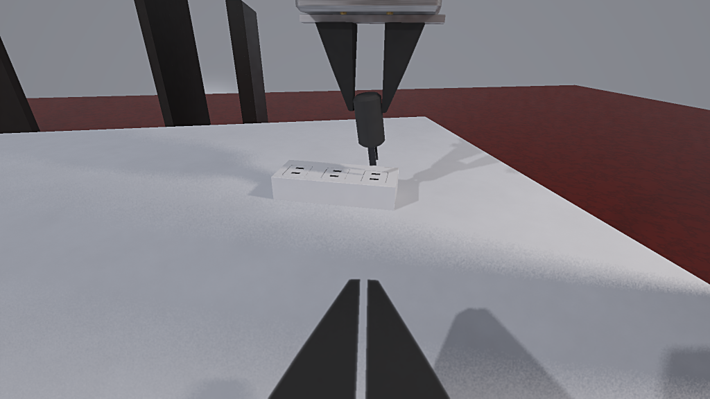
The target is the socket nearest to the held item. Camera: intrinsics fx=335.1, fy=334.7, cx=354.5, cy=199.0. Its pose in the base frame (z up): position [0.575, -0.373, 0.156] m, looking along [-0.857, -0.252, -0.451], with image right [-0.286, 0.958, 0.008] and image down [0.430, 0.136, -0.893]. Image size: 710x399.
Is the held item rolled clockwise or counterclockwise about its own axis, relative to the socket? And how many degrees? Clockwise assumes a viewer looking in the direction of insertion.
Hard to tell from this view: somewhere between 17° clockwise and 15° counterclockwise. A closer look or another angle would help.
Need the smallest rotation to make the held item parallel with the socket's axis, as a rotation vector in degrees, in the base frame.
[-7, -5, 0]
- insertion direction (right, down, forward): [-0.01, 0.89, 0.45]
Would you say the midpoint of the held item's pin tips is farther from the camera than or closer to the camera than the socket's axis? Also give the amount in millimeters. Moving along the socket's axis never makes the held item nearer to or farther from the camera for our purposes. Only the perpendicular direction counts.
Hard to tell from this view: somewhere between 4.0 mm farther and 15.0 mm farther. A closer look or another angle would help.
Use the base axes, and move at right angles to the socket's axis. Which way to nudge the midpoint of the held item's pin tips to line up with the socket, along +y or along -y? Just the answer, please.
+y
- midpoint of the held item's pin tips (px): (374, 162)
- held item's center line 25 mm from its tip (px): (371, 137)
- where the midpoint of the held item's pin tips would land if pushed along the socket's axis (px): (373, 174)
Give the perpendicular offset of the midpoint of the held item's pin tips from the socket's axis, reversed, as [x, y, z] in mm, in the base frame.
[5.8, 2.7, 0.0]
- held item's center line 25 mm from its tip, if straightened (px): (375, 136)
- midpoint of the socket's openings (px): (374, 176)
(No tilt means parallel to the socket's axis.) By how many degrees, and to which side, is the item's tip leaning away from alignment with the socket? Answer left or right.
8 degrees, right
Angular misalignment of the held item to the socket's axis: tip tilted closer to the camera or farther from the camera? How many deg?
4° farther
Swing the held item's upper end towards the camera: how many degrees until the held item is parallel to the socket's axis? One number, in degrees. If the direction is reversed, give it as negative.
-4
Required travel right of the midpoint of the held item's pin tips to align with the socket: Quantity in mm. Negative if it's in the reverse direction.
1.3
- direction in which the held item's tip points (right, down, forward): [0.13, 0.86, 0.49]
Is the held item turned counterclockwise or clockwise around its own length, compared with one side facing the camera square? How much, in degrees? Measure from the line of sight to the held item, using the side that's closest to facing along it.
Hard to tell from this view: probably between 19° clockwise and 12° counterclockwise. A closer look or another angle would help.
